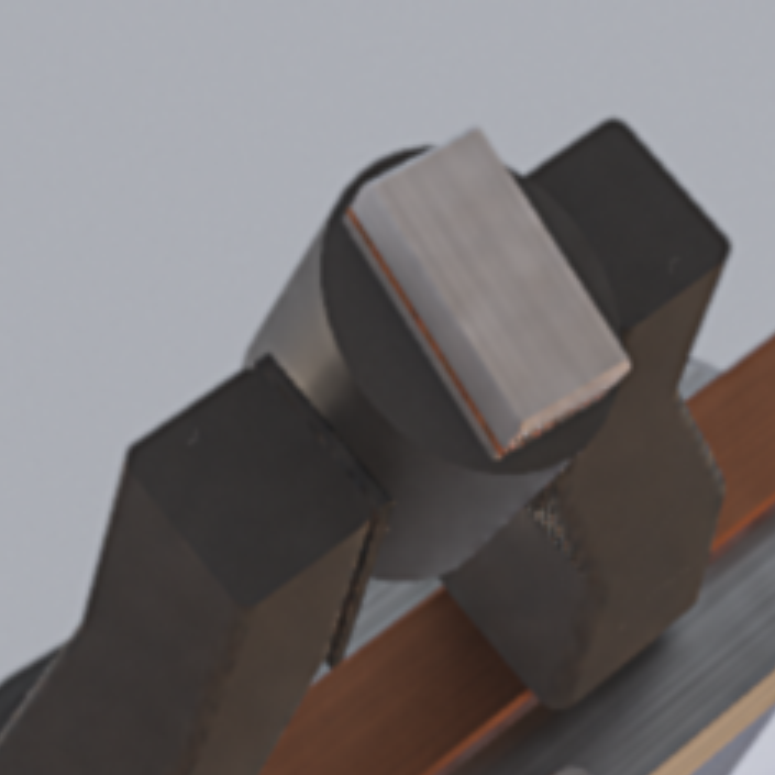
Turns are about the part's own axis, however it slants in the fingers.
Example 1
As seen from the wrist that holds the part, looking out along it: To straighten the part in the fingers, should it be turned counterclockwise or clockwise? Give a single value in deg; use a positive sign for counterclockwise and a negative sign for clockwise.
-5.1
